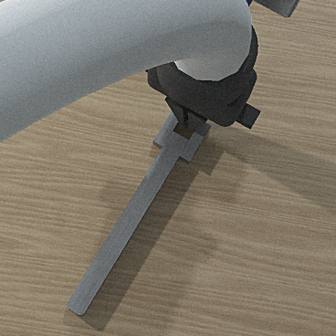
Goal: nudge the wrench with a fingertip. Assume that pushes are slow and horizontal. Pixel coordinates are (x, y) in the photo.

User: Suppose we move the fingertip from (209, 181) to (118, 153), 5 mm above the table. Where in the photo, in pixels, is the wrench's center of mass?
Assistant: (140, 202)

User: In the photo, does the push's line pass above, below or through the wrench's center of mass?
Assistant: Above it

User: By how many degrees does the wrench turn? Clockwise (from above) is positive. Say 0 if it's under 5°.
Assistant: -28
